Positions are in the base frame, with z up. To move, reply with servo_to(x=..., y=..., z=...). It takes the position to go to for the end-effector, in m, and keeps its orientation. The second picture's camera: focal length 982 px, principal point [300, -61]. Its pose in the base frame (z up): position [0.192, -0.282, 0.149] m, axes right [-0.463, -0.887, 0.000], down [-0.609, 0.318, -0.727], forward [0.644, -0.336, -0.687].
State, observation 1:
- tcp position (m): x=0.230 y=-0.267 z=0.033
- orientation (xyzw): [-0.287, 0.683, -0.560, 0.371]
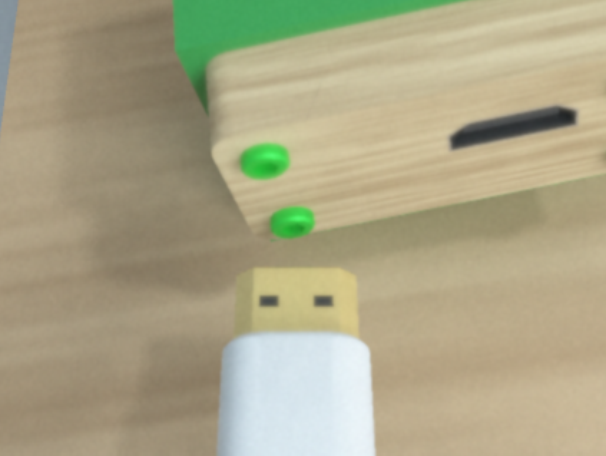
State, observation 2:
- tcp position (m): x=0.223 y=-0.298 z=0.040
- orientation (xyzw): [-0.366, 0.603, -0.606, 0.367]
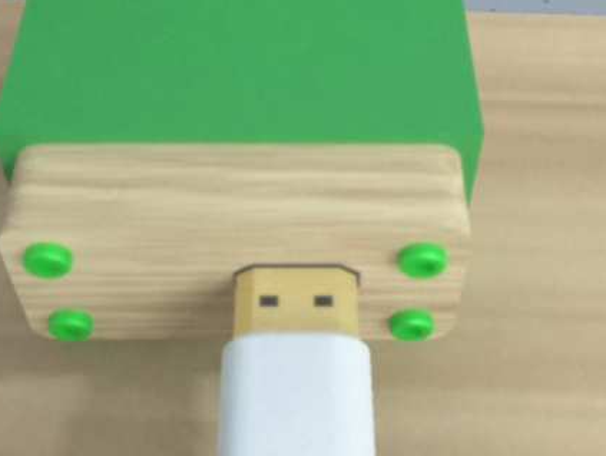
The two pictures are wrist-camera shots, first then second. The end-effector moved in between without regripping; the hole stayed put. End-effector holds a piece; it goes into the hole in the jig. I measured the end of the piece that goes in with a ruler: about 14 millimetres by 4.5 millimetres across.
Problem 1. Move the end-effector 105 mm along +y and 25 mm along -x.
servo_to(x=0.198, y=-0.193, z=0.040)
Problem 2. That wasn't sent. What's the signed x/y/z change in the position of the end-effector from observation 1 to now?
x=-0.007 y=-0.031 z=0.007
